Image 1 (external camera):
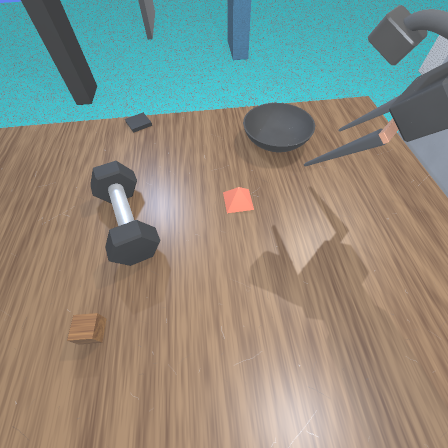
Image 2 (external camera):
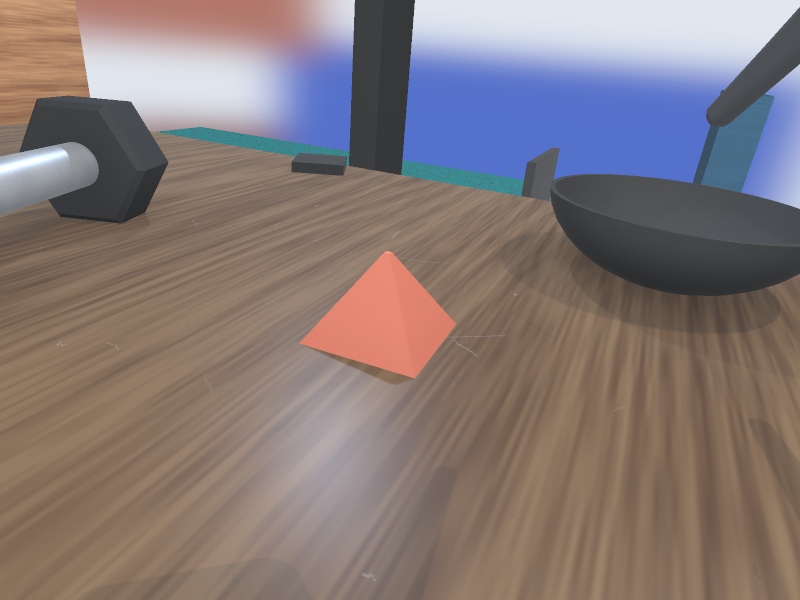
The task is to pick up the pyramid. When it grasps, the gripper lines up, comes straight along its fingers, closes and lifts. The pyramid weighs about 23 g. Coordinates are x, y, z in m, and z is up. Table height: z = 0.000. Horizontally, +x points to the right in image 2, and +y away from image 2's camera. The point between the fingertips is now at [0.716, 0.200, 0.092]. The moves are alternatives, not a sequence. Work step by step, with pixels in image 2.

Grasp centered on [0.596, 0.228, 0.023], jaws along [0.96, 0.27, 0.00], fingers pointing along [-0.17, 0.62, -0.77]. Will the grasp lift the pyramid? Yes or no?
Open fingertips: [248, 303] and [512, 291]
Their height above the table: 0.023 m
Way in: clear.
Between the pads: nothing. They close 0.002 m short of it.
Answer: No

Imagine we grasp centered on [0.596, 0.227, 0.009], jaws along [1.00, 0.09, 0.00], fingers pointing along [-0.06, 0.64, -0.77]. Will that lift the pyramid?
Open fingertips: [250, 330] and [514, 336]
Their height above the table: 0.009 m
Way in: clear.
The fingers overlap it by 0.006 m from their tips.
They meet a corner or a slope.
That's too steep for friction to hold.
Answer: No
